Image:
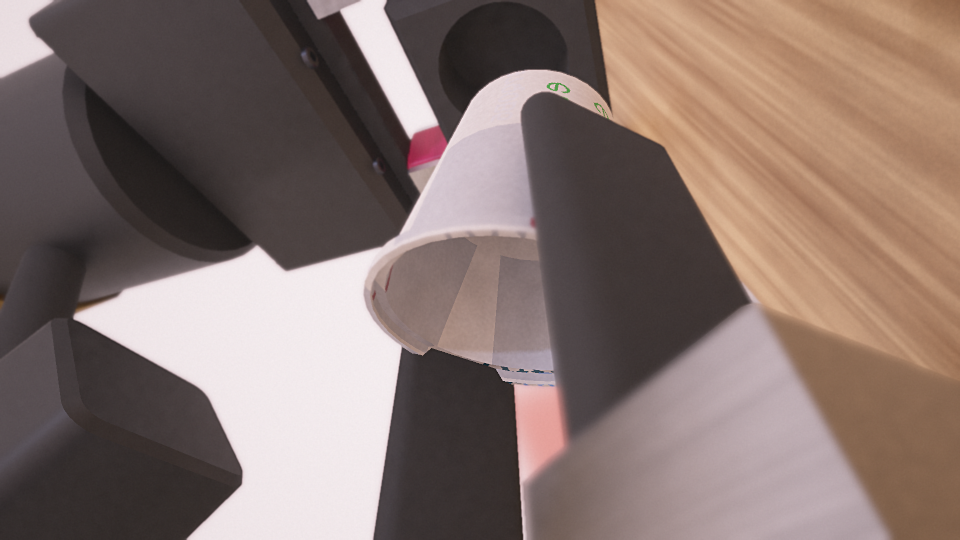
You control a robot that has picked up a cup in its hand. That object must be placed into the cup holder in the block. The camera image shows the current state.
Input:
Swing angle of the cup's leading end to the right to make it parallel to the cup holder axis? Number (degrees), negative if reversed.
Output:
-5.5
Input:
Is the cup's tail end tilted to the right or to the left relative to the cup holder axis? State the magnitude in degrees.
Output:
5.5° left
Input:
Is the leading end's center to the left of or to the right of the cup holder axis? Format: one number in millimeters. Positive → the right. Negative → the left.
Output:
+7.2
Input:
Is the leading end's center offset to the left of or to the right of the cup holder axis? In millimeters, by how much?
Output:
7.2 mm right
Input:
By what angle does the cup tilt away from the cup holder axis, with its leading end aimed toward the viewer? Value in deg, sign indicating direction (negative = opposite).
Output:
+4.1
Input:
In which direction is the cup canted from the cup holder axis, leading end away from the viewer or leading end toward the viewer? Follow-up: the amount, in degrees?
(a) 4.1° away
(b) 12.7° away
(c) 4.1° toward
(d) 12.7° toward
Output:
c
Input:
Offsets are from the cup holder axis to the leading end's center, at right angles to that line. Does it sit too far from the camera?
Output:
No.
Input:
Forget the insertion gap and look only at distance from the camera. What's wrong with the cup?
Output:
Too close to the camera.
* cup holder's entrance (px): [503, 71]
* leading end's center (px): [536, 139]
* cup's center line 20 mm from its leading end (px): [526, 220]
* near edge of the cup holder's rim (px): [502, 1]
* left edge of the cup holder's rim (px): [438, 72]
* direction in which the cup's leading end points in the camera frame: [0.15, -0.81, 0.56]
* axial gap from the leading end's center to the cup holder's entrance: 31.6 mm
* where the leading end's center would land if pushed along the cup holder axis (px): [534, 55]
